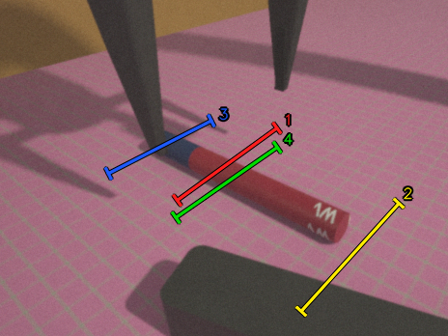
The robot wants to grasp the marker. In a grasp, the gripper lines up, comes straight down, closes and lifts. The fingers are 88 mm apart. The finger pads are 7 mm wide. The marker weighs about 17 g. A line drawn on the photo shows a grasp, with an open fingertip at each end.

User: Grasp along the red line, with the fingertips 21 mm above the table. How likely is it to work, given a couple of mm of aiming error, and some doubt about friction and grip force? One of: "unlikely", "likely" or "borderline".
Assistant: unlikely
